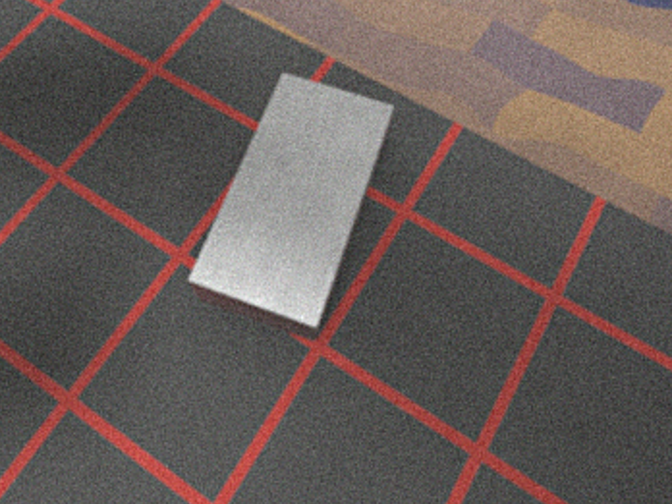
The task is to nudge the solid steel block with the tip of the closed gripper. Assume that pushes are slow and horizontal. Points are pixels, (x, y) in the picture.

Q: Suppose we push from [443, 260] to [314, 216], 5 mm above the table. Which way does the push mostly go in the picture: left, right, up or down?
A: left

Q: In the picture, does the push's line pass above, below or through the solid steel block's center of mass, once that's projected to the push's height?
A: Through it

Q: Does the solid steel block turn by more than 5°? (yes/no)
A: no
